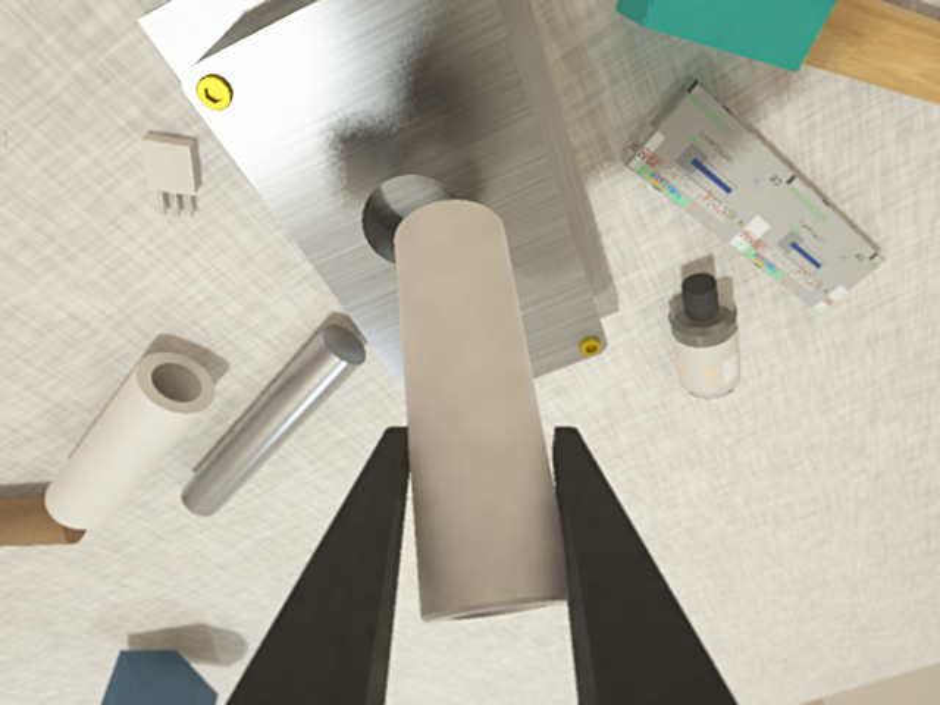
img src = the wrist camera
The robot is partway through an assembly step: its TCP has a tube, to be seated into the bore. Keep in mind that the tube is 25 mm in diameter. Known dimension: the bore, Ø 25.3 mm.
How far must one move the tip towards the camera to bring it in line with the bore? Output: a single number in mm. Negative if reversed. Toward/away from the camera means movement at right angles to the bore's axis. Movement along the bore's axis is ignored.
-2.8
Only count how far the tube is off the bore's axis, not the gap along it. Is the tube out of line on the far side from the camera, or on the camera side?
On the camera side, 2.8 mm.
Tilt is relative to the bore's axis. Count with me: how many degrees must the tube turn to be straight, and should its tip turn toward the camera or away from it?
20.1 degrees, away from the camera.
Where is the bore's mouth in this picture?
(413, 223)
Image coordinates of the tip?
(450, 239)
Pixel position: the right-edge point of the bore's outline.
(463, 217)
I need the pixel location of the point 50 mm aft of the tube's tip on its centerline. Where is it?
(477, 450)
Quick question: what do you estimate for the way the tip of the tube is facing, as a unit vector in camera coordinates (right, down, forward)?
[-0.13, -0.87, 0.48]
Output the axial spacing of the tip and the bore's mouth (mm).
15.1 mm
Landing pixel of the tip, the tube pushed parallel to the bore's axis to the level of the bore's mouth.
(444, 209)
